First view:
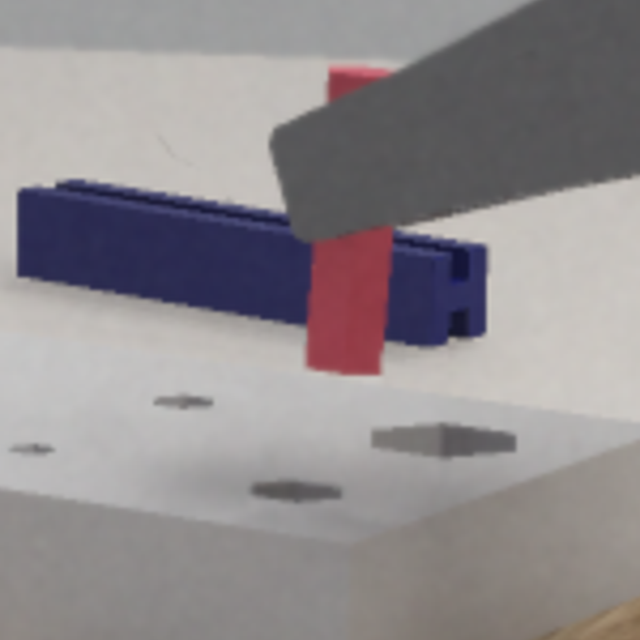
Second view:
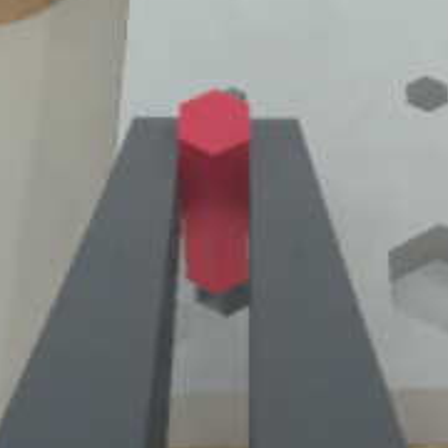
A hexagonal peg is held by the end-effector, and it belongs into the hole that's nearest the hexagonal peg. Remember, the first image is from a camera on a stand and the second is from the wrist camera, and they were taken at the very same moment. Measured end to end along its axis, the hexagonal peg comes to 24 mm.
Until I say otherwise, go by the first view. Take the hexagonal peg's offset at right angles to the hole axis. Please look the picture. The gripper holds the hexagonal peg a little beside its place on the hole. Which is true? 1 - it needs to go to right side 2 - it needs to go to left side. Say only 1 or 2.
2
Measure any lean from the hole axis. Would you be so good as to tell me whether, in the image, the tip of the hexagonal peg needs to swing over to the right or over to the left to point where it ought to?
It needs to swing 3° over to the right.
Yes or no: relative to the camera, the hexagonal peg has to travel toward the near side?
No
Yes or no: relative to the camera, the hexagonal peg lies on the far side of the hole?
No
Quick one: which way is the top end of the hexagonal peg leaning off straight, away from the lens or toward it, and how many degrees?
Away from the lens, 3°
